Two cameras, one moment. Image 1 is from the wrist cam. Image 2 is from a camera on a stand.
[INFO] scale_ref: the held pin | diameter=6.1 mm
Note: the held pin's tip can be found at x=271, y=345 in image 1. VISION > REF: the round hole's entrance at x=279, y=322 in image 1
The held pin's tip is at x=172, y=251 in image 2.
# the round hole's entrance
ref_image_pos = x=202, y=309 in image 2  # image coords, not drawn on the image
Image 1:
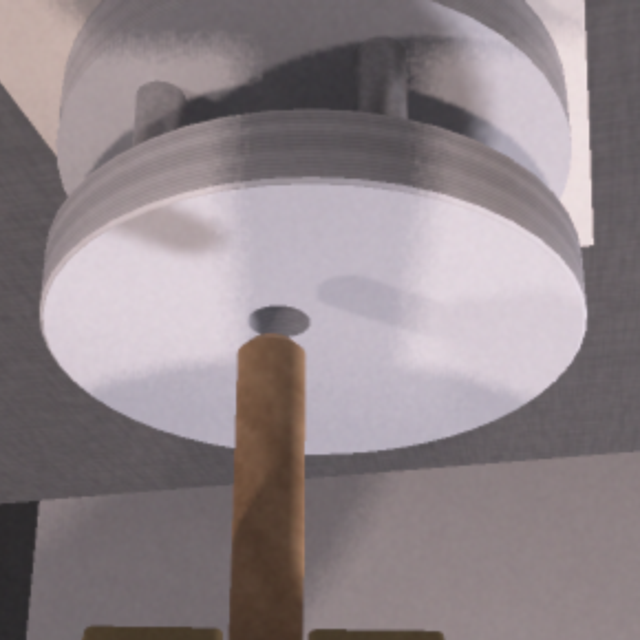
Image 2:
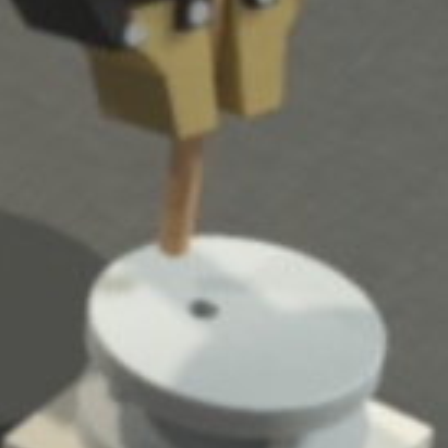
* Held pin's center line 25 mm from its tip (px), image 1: x=266, y=615
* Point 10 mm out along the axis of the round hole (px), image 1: x=277, y=412
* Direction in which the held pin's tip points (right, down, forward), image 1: [0.00, -0.95, 0.33]
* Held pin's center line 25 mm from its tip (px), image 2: x=187, y=143
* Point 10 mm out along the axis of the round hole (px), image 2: x=208, y=266
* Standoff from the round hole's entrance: 0.0080 m
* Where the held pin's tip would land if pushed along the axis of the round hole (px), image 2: x=168, y=285
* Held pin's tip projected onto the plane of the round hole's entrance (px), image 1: x=273, y=268

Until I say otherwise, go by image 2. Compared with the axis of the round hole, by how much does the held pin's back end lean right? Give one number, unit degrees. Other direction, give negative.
0

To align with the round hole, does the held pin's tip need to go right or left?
Right

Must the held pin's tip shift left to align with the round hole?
No

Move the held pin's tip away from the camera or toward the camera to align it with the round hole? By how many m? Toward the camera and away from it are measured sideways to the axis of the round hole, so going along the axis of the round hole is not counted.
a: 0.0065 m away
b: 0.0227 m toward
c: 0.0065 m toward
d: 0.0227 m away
c

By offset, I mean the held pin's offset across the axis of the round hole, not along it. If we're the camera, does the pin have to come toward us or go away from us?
toward us
